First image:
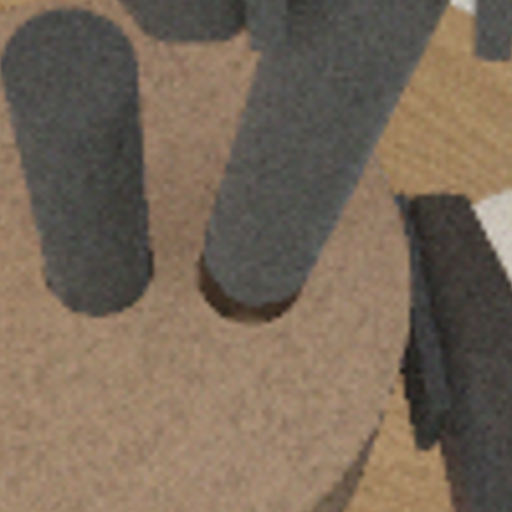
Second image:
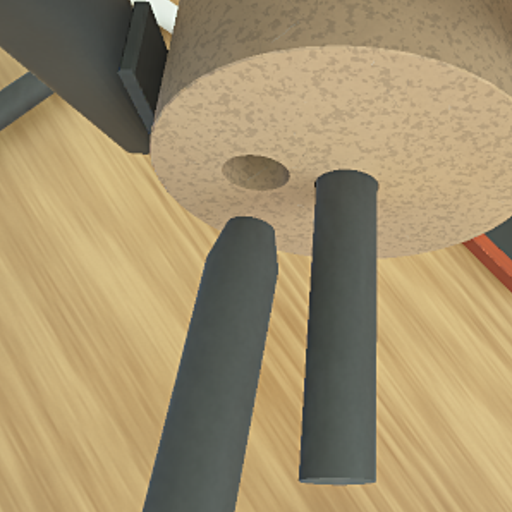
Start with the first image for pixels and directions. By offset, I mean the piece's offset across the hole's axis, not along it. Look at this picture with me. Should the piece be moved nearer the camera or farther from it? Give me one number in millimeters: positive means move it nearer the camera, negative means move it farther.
-3.5 mm

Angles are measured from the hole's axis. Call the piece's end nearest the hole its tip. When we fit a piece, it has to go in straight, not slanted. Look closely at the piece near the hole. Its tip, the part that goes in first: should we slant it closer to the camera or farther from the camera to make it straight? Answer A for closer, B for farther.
A

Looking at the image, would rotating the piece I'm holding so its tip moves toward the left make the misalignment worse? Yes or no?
Yes
